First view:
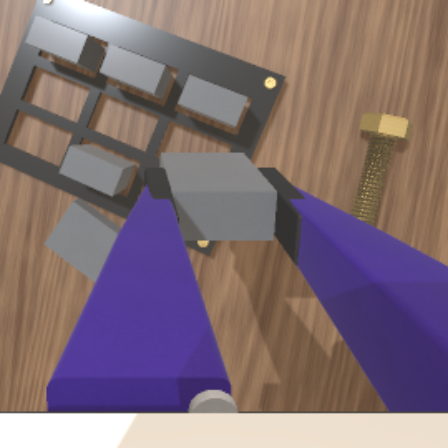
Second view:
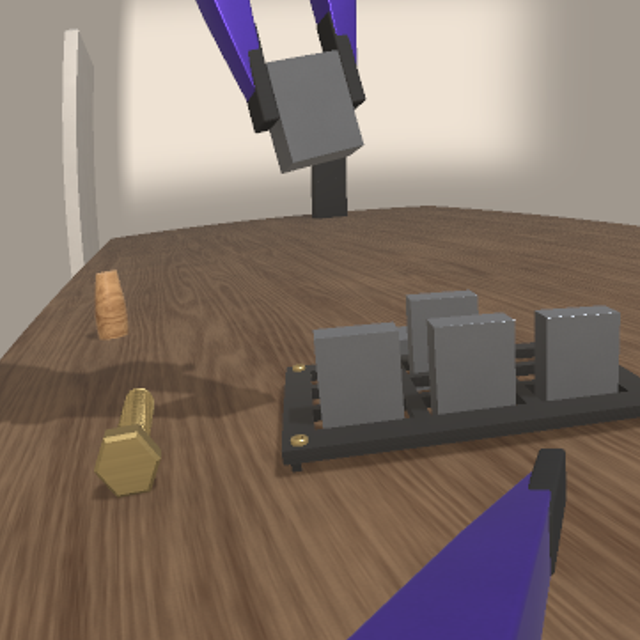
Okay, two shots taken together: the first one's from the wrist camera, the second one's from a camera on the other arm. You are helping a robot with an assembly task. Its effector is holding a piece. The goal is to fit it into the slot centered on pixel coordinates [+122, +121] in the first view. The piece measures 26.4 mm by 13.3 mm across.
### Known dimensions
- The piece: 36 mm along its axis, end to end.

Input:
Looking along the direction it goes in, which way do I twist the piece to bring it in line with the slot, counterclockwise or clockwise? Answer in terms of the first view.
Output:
Twist it 21° clockwise.
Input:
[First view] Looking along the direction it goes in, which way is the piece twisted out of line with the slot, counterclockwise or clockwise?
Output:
It's twisted 21° counterclockwise out of line.
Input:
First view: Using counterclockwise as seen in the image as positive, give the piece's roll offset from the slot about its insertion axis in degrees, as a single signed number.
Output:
21
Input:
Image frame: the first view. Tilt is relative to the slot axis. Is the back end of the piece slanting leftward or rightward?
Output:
It slants rightward.
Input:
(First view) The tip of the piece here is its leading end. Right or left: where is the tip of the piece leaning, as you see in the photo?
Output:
left
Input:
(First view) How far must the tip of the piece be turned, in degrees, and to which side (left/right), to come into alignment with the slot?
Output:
10 degrees, right
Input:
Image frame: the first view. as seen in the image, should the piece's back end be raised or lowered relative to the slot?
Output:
it should be raised.
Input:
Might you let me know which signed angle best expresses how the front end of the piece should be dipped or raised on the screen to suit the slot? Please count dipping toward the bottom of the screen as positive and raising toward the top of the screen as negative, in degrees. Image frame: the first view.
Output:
+14°
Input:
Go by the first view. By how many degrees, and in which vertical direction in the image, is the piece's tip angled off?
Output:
14° up
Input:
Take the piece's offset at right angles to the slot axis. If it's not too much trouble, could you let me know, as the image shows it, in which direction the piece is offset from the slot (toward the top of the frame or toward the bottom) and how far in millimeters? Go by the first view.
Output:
Toward the bottom of the frame, 18.7 mm
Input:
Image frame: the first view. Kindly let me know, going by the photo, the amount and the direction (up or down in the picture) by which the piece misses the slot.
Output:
Down, 18.7 mm
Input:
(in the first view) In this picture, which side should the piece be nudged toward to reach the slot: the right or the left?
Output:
It should be nudged toward the left.
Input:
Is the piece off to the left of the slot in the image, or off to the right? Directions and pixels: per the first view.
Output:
It's off to the right.
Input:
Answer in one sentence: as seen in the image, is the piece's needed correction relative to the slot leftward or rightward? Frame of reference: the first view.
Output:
Its needed correction is leftward.
